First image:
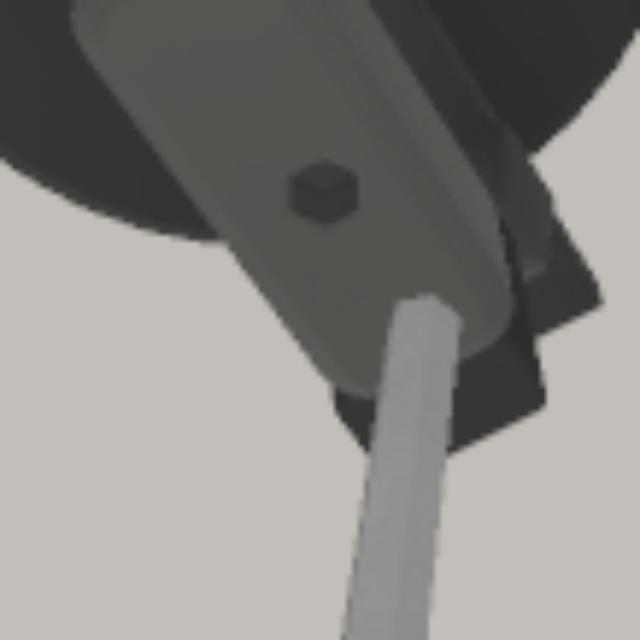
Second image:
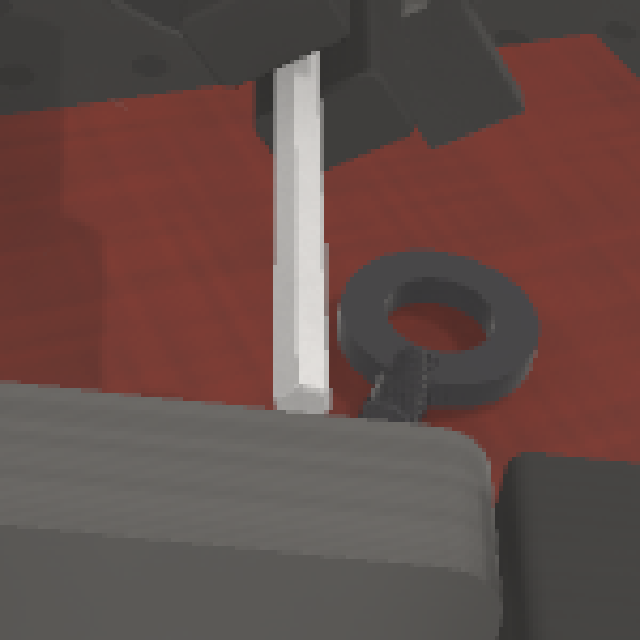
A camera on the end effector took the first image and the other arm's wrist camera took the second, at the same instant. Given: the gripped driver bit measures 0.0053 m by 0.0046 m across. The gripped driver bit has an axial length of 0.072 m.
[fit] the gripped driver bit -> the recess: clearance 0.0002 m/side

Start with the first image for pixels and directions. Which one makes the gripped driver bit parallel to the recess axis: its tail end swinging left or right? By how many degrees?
Right, 8°
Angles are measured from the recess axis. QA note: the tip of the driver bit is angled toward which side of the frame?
Right
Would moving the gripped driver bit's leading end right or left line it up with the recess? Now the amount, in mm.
Left, 6.3 mm
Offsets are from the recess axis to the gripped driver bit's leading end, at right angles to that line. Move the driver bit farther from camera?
No
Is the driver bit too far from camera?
Yes
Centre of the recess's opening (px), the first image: (325,196)
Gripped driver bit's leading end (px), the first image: (424,322)
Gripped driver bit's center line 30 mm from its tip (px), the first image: (388,601)
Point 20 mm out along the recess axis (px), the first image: (335,343)
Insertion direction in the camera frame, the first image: [-0.10, -0.57, 0.81]
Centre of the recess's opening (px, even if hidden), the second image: (227,472)
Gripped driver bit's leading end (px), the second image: (302,405)
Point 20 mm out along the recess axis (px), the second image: (243,310)
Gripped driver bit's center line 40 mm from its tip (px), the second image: (298,111)
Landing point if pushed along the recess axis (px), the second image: (296,516)
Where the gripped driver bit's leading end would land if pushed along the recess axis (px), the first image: (412,229)
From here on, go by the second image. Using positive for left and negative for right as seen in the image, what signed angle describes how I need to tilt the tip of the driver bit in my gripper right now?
3°
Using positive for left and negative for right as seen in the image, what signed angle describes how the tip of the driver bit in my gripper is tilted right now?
-3°
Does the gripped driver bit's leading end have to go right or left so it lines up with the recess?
Left
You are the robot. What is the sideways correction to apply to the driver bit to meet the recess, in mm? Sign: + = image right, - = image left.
-5.7 mm
